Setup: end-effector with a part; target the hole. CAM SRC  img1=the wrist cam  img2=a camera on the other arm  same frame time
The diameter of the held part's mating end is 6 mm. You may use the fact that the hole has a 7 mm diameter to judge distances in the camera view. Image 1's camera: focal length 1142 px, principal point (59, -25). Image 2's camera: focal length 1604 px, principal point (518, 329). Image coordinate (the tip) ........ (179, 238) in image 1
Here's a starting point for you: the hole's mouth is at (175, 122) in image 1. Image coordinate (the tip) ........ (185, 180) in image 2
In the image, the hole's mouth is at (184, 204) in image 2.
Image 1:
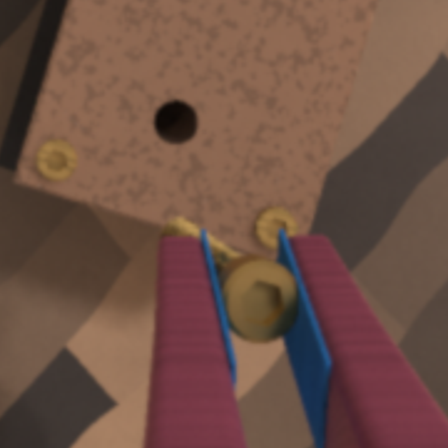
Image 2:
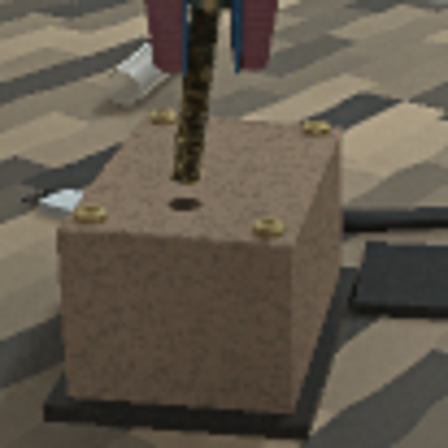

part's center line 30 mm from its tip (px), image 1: (238, 284)
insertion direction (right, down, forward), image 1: [0.00, 0.03, 1.00]
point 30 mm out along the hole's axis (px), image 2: (180, 64)
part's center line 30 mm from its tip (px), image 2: (203, 30)
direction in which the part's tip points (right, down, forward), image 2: [-0.19, 0.90, 0.40]
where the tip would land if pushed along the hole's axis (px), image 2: (187, 234)
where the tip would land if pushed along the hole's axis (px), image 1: (171, 222)

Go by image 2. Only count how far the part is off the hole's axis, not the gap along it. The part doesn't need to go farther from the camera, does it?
Yes, it does.

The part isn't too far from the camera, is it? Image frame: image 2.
No, it isn't.

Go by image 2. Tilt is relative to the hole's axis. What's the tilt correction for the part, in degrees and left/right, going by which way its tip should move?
8° right

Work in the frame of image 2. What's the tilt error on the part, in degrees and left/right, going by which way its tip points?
8° left

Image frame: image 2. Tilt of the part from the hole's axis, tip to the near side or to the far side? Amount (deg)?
near side, 1°
